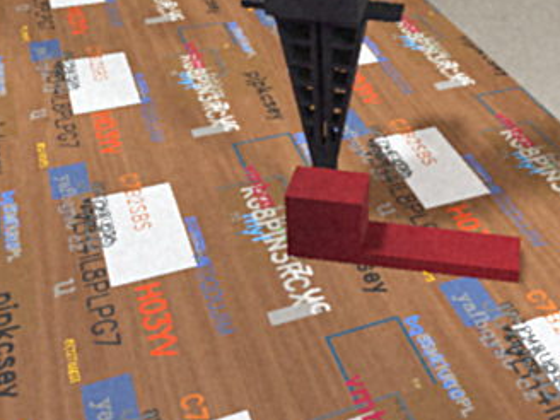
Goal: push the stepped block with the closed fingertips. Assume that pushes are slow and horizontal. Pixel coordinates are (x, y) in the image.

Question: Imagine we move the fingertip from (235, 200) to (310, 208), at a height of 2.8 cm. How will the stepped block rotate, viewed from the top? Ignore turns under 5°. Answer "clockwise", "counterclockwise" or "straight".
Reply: straight
